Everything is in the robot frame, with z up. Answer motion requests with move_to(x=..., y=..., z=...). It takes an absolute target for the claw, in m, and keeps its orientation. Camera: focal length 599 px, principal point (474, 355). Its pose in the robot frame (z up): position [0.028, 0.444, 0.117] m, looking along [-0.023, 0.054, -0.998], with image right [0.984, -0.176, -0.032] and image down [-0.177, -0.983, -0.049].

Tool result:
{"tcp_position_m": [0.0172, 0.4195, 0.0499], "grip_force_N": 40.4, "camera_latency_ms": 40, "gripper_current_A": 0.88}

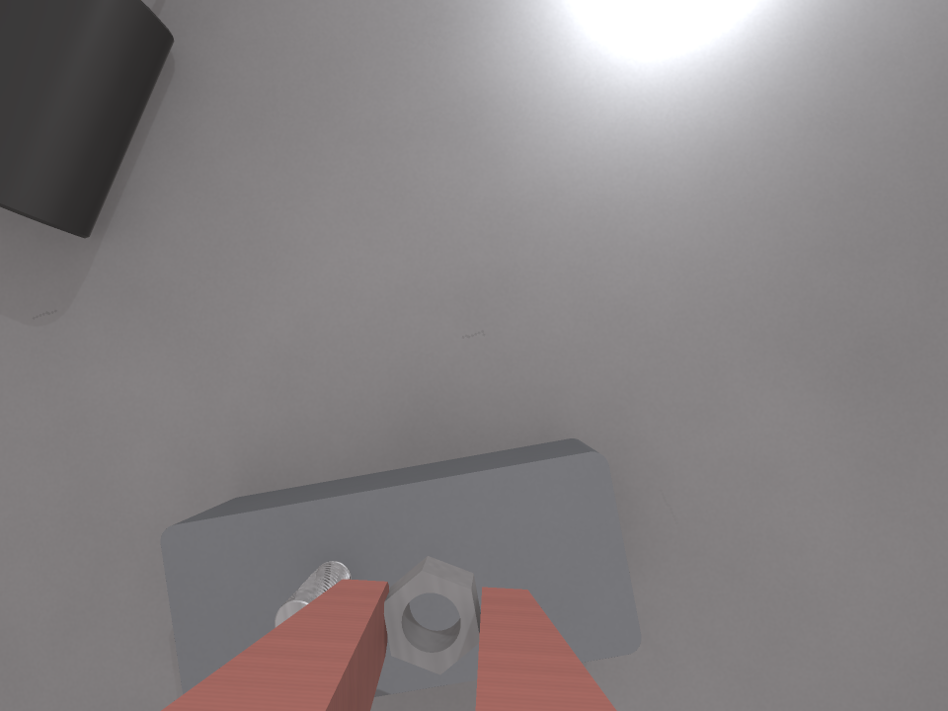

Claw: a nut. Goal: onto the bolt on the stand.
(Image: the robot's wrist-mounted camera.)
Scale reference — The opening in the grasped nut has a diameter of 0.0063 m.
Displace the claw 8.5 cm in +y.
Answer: move_to(x=0.0172, y=0.5045, z=0.0499)
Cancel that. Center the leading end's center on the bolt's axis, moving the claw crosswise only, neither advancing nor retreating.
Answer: move_to(x=-0.0018, y=0.4175, z=0.0499)
